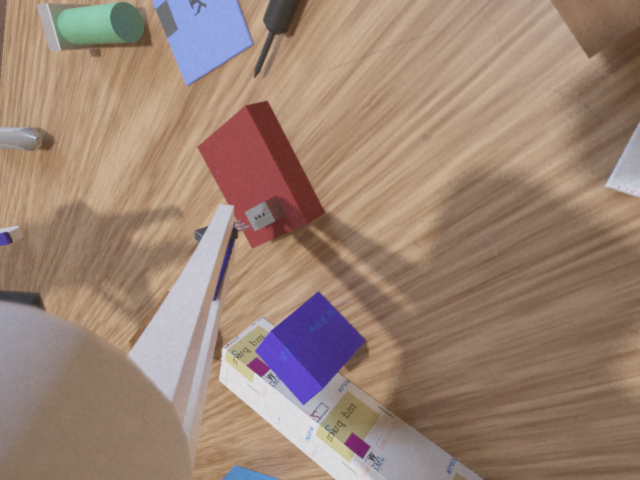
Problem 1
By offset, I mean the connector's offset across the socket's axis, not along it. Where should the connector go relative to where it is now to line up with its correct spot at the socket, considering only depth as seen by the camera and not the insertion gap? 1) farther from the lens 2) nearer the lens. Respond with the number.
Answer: 1
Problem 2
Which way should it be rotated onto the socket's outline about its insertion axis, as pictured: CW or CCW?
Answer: CCW
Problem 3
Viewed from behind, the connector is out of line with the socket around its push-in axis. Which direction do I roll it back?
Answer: Counterclockwise
